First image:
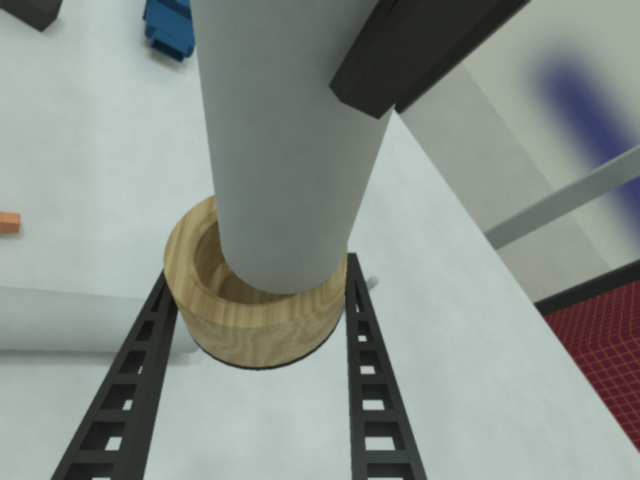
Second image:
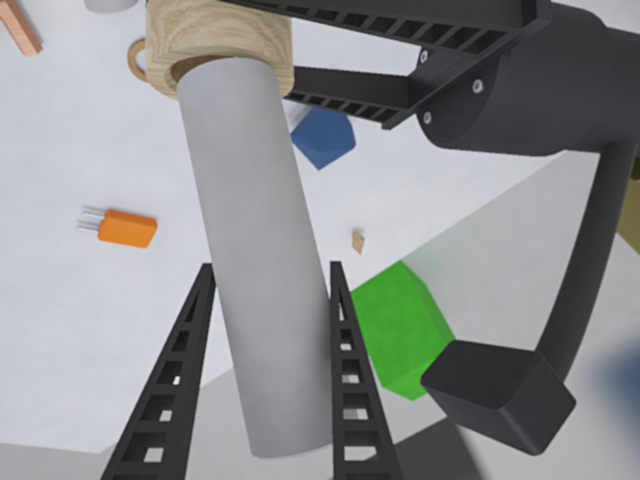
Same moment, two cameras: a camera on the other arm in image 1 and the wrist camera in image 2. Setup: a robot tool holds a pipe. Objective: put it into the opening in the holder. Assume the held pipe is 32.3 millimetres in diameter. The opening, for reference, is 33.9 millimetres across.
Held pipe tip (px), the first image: (283, 236)
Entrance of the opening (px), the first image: (256, 246)
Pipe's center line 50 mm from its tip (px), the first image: (299, 87)
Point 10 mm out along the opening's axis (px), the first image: (252, 221)
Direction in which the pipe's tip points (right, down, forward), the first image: [-0.12, 0.50, 0.86]
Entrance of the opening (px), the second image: (222, 82)
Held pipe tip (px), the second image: (227, 86)
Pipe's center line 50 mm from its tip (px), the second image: (260, 233)
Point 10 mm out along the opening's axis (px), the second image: (222, 110)
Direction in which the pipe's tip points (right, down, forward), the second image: [-0.23, -0.96, 0.15]
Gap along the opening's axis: 0.0046 m
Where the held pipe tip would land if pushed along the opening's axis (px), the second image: (227, 72)
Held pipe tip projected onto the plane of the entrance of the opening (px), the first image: (284, 248)
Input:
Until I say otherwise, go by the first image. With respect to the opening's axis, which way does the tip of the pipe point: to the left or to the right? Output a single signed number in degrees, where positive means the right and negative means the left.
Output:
-5
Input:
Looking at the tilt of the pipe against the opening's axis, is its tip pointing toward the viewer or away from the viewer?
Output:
Away
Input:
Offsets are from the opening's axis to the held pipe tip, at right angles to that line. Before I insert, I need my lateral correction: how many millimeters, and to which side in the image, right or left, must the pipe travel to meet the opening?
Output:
7.4 mm, left
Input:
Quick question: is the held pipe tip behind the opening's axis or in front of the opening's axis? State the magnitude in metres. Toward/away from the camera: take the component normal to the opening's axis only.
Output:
In front, 0.0018 m
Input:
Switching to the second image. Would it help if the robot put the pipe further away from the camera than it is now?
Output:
Yes
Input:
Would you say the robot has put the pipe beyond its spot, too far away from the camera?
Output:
No
